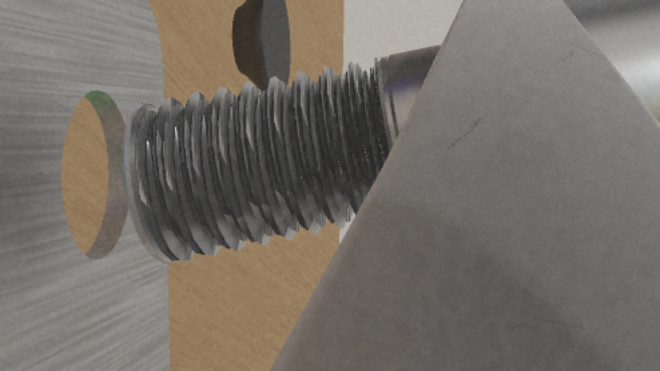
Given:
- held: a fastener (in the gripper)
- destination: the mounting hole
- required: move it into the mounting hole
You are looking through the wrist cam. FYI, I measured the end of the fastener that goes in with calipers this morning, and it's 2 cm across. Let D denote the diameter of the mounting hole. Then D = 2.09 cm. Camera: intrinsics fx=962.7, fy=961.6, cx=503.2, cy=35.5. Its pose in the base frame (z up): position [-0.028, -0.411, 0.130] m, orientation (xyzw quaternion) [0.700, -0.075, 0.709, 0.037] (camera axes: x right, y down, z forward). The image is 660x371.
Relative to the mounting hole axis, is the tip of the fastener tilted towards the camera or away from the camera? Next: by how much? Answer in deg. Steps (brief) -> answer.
If it were straight, the fastener would be seen about 70° from end-on
It's seen about 71° from end-on
Its back end leans 71 - 70 = 1° away from the camera, so its tip points towards the camera
=> 1 deg towards
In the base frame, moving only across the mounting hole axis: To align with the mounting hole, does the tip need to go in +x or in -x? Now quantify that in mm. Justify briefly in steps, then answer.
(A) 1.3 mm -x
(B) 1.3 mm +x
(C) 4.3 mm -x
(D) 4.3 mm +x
Move down in the image ≈ -1.7 mm, along [-0.28, -0.96, 0.00]
Move away from the camera ≈ 4.0 mm, along [0.96, -0.28, 0.00]
x: -1.7 × -0.28 + 4.0 × 0.96 = 4.3 mm
=> D
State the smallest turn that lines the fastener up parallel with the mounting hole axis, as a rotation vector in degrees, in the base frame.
[8, -3, 0]
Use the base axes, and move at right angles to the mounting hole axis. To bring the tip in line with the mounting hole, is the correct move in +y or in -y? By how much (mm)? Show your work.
Move down in the image ≈ -1.7 mm, along [-0.28, -0.96, 0.00]
Move away from the camera ≈ 4.0 mm, along [0.96, -0.28, 0.00]
y: -1.7 × -0.96 + 4.0 × -0.28 = 0.5 mm
=> 0.5 mm +y
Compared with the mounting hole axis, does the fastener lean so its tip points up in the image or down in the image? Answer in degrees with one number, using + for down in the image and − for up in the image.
9
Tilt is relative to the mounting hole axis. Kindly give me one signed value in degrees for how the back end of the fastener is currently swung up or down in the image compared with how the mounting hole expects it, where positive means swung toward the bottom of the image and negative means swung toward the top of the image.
-9°
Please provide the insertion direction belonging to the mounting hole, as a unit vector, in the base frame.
[0.00, 0.00, -1.00]
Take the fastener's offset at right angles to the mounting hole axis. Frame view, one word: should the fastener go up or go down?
up
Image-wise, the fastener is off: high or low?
Low
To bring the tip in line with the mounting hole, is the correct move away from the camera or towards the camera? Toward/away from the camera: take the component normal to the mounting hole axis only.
Away
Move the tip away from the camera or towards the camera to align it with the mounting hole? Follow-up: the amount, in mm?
4.0 mm away
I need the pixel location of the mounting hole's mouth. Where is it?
(99, 173)
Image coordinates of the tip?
(151, 184)
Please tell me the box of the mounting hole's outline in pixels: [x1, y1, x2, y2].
[61, 90, 131, 259]
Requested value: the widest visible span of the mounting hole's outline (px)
169
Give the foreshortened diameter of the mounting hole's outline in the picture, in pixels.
70
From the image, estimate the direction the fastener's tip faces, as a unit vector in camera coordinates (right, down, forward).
[-0.98, 0.20, -0.04]
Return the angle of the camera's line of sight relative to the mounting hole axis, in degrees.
67
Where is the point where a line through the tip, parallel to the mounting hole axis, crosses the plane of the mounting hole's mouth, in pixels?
(85, 188)
